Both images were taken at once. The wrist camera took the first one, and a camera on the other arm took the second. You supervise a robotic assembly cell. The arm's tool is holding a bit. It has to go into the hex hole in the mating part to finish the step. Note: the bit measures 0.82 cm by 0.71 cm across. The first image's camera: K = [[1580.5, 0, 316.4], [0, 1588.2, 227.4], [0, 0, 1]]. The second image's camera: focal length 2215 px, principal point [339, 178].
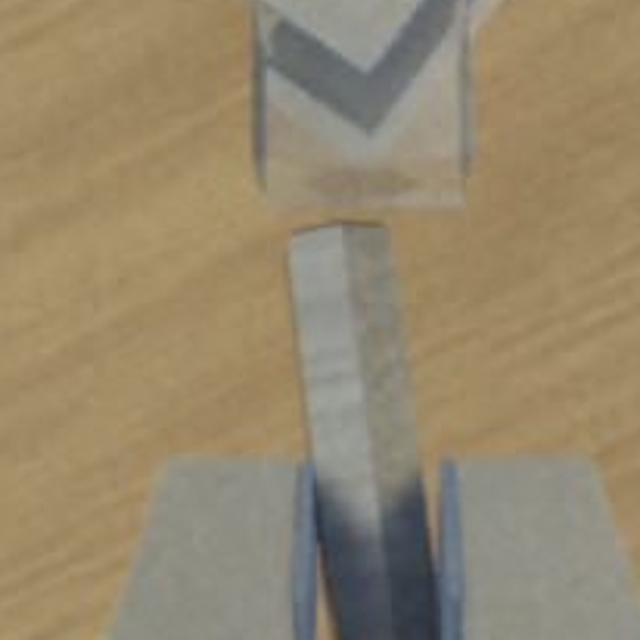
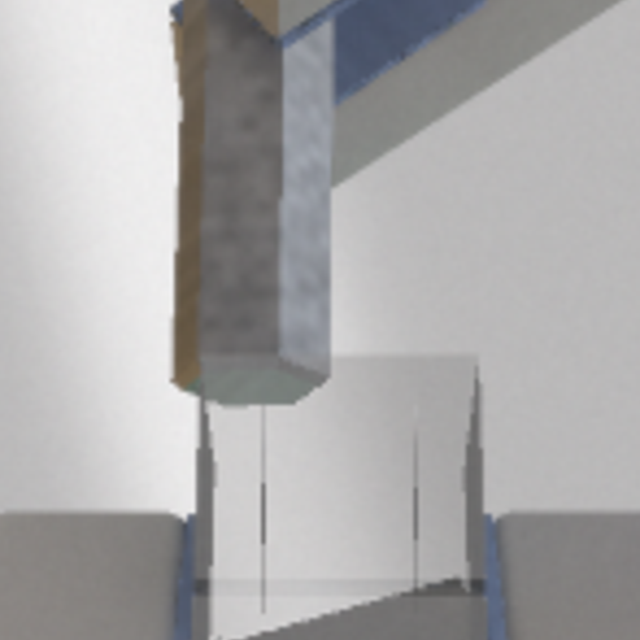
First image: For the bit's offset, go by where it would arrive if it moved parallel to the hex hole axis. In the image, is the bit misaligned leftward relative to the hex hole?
Yes
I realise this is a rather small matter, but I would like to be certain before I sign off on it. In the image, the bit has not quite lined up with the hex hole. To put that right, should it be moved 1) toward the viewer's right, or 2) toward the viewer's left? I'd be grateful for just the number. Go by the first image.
1
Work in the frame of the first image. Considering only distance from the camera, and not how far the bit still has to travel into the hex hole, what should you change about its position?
Move it closer to the camera
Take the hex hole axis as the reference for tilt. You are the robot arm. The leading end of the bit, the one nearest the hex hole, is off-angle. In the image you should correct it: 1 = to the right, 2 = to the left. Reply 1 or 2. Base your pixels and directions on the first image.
1
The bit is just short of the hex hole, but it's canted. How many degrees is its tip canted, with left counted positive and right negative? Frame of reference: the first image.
+7°
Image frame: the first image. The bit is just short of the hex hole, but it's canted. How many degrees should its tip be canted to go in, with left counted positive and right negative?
-7°
